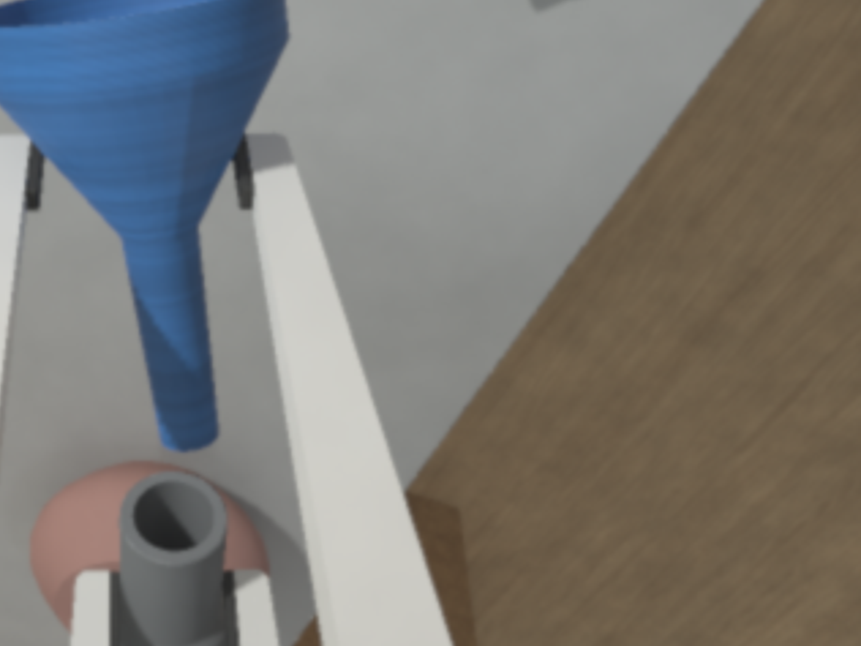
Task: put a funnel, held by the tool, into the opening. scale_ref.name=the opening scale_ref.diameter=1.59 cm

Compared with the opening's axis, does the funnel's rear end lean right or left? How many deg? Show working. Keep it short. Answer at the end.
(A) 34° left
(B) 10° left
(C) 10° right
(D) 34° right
Tip at x=189, y=435
50 mm back along its center line: x=151, y=175
If it were straight, that would be at x=200, y=222
The difference has a component of 52.7 px left
At about 6.18 px/mm, that's 52.7 / 6.18 = 8.5 mm
Its rear end leans asin(8.5 / 50) = 10° that way, so its tip points right
Final answer: B
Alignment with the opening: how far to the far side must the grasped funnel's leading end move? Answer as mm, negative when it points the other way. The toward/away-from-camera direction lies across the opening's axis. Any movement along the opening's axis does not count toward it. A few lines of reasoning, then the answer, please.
Tip at x=189, y=435, opening at x=173, y=515
Gap along the axis ≈ 23.0 mm
Pushed straight in, it lands at x=185, y=512
Its miss has a component of 3.6 px to the far side
Scale that way ≈ 4.42 px/mm
Offset = 3.6 / 4.42 = 0.8 mm
Final answer: -0.8
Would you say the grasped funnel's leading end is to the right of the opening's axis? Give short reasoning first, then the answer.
Tip at x=189, y=435, opening at x=173, y=515
Gap along the axis ≈ 23.0 mm
Pushed straight in, it lands at x=185, y=512
Its miss has a component of 12.3 px right
Scale that way ≈ 5.14 px/mm
Offset = 12.3 / 5.14 = 2.4 mm
Final answer: Yes
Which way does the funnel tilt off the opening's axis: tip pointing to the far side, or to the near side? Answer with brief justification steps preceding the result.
If it were straight, the funnel would be seen about 39° from end-on
It's seen about 59° from end-on
Its rear end leans 59 - 39 = 20° to the far side, so its tip points to the near side
Final answer: Near side
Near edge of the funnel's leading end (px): x=187, y=451
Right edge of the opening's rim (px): x=214, y=517
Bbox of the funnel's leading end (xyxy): [160, 419, 219, 451]
